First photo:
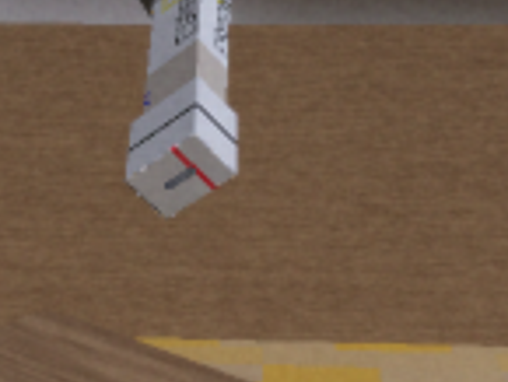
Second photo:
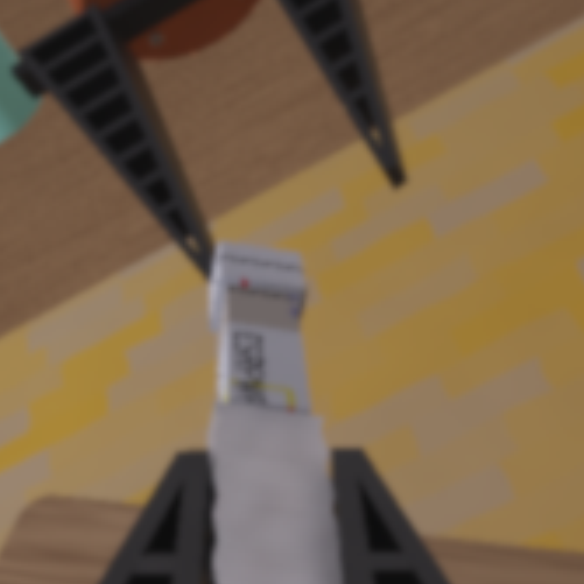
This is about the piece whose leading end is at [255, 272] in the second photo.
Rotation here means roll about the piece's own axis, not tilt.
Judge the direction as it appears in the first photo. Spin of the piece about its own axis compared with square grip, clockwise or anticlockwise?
anticlockwise
